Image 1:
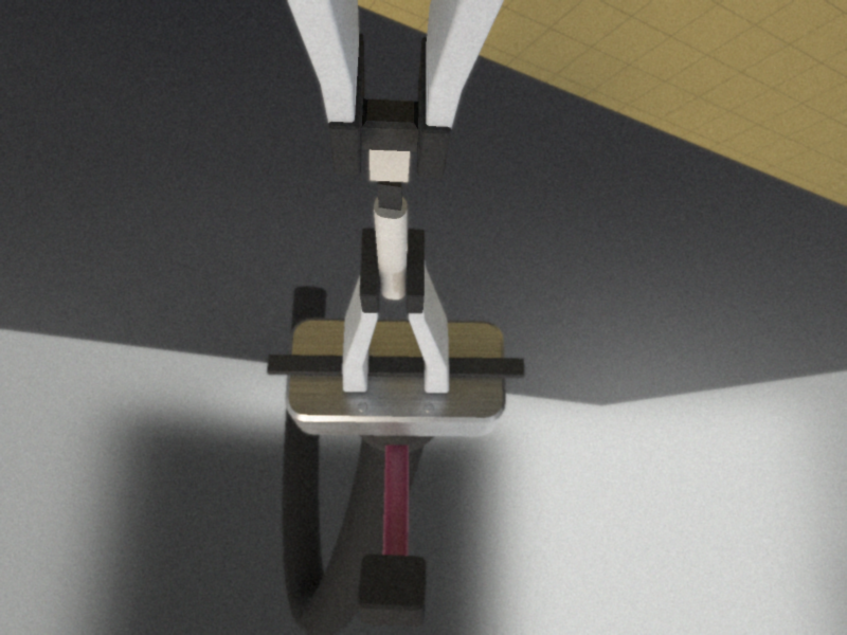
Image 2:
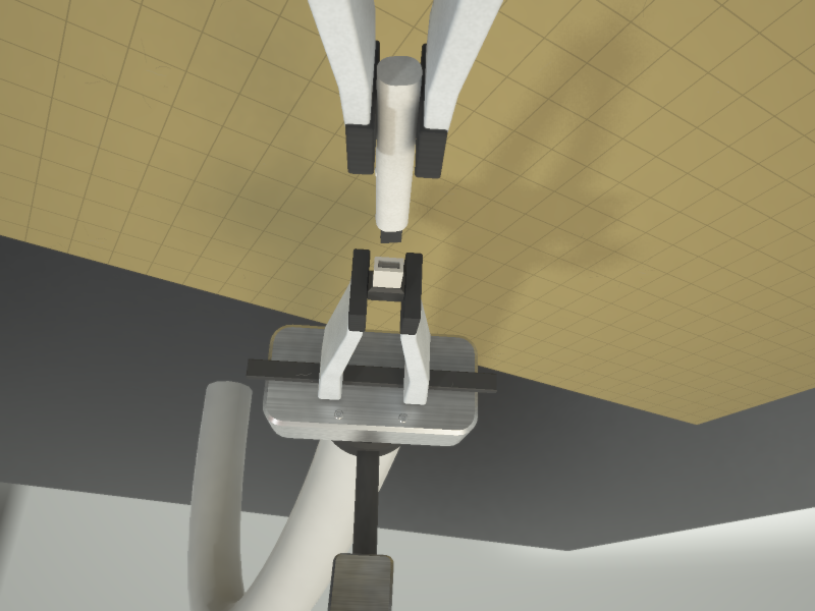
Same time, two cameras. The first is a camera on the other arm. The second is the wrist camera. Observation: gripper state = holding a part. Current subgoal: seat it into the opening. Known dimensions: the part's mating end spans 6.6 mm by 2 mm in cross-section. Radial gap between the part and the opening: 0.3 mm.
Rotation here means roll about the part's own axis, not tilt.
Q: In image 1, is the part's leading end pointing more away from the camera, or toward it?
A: toward

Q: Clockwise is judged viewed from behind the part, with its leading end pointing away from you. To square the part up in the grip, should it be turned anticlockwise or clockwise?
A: clockwise

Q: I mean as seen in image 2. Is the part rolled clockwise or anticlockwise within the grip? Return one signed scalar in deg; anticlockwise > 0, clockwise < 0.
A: 7
